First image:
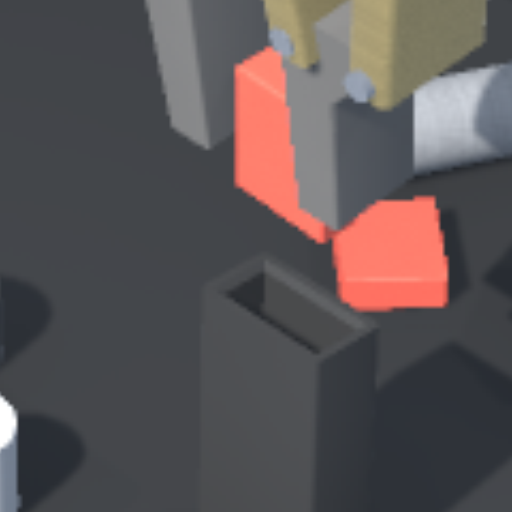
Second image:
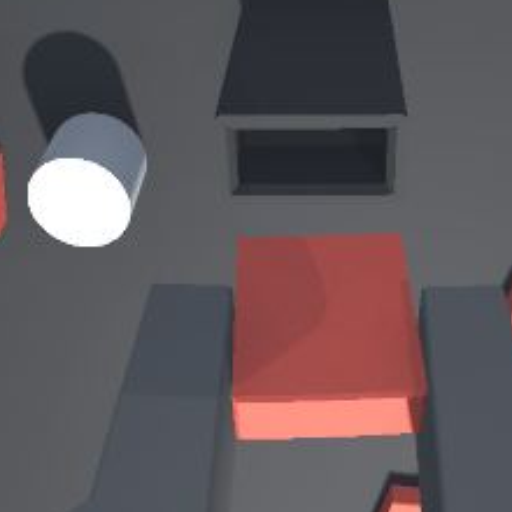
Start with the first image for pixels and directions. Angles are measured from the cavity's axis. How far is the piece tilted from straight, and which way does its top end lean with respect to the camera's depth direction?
6 degrees, top end toward the camera
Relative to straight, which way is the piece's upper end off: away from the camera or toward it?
Its upper end is off toward the camera.
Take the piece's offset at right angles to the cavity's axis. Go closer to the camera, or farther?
Farther.
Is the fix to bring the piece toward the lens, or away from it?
Away from the lens, 1 mm.
